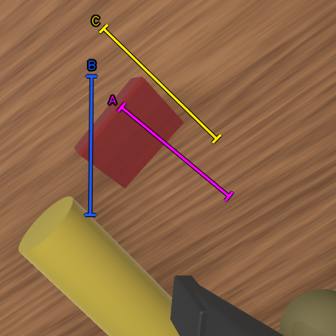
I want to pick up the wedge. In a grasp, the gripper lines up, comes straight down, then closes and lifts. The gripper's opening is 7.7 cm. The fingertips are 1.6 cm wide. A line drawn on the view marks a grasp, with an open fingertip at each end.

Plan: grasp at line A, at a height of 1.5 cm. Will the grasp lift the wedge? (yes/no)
no
